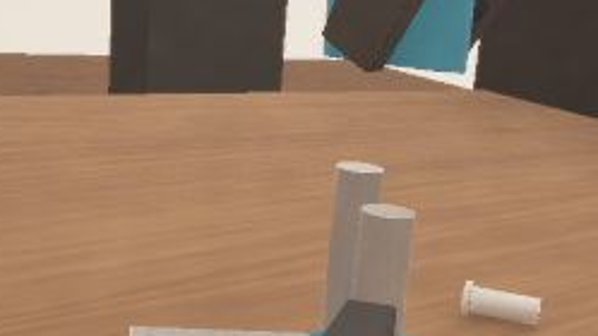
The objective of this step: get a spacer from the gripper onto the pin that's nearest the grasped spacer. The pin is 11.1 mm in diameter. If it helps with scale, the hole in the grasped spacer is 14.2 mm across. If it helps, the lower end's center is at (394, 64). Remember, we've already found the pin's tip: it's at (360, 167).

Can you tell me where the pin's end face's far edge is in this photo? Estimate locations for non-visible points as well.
(361, 162)
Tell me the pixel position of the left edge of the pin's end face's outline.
(336, 164)
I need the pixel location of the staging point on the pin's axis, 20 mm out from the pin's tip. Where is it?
(369, 81)
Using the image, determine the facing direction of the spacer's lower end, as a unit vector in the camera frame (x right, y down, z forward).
[-0.13, 0.96, 0.24]
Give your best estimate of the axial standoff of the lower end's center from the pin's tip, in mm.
24
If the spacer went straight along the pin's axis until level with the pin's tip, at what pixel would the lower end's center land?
(383, 166)
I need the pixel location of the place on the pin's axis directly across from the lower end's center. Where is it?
(370, 64)
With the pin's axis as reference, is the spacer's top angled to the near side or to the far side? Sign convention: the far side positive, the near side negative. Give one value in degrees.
5
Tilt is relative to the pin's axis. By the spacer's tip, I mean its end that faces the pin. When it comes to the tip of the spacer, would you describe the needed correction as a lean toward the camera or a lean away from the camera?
Away
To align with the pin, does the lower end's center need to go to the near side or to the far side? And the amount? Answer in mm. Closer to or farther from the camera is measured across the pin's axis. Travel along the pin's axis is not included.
Hard to tell from this view: probably between 8 mm to the near side and 3 mm to the far side. I'd look again from closer, or from another side.
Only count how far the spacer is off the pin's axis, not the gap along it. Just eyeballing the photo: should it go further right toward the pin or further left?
It should go further left.
